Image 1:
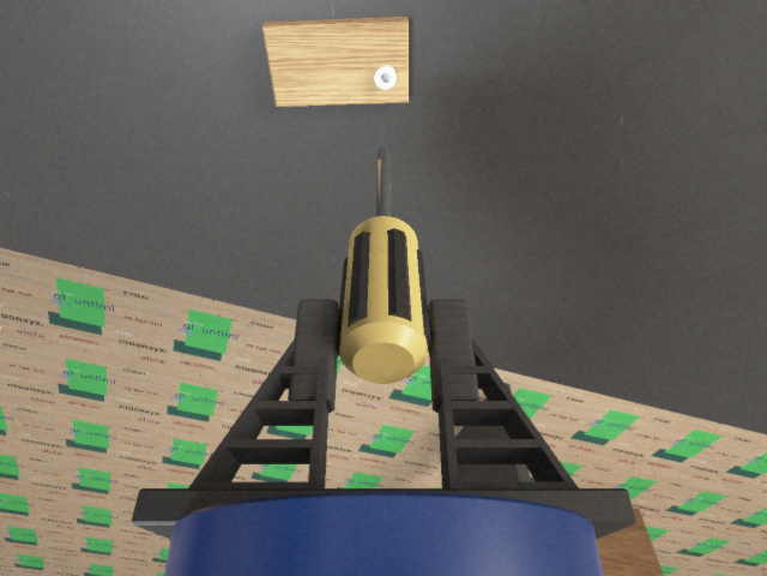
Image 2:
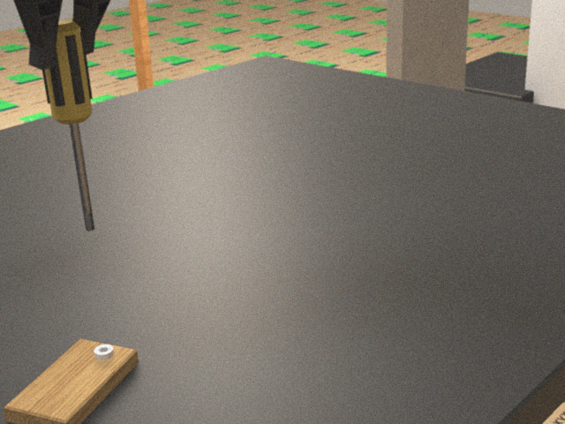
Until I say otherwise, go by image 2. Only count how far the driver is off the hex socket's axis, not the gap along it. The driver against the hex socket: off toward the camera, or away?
toward the camera
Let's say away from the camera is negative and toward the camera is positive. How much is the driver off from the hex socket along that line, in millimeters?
+1.5 mm
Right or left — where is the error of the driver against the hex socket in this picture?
Right
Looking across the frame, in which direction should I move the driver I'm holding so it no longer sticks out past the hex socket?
To the left.
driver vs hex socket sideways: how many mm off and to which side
2.0 mm, right
